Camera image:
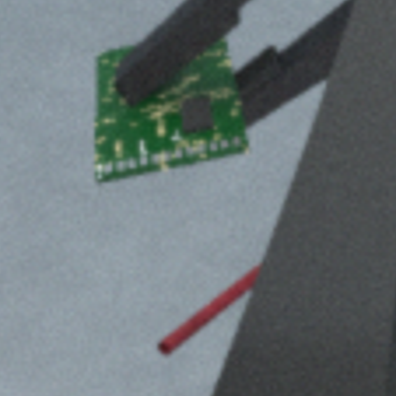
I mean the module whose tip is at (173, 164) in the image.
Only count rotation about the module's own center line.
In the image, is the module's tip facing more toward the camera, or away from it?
toward
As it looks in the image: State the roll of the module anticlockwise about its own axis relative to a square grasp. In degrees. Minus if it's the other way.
-28
